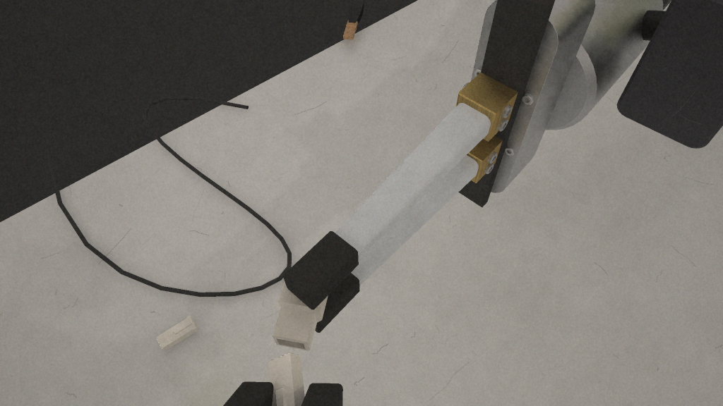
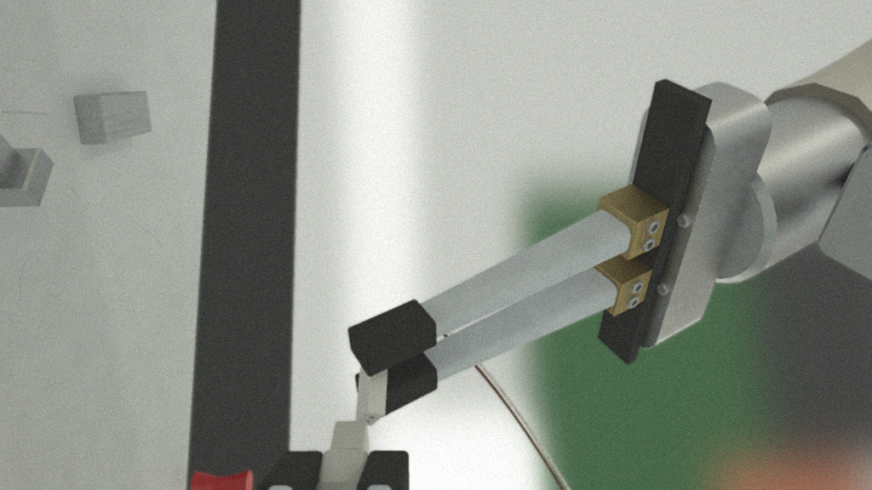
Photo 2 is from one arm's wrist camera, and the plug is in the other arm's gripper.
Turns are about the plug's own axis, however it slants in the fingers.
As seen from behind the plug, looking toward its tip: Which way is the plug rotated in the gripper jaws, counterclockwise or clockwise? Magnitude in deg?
31 degrees counterclockwise
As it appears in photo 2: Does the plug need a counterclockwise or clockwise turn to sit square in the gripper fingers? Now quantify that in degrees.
31 degrees counterclockwise
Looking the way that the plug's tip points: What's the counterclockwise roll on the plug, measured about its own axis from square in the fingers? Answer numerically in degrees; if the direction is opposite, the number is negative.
31
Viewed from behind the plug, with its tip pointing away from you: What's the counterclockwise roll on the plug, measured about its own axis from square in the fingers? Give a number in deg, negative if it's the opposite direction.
31
